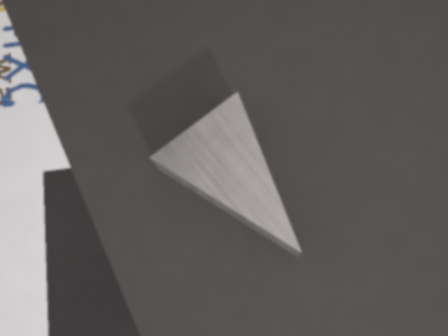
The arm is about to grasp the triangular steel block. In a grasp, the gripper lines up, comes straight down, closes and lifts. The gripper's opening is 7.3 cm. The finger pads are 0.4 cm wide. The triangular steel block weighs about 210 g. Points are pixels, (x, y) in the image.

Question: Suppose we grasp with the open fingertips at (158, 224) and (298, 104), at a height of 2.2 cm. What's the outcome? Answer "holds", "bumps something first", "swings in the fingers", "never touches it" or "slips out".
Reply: never touches it
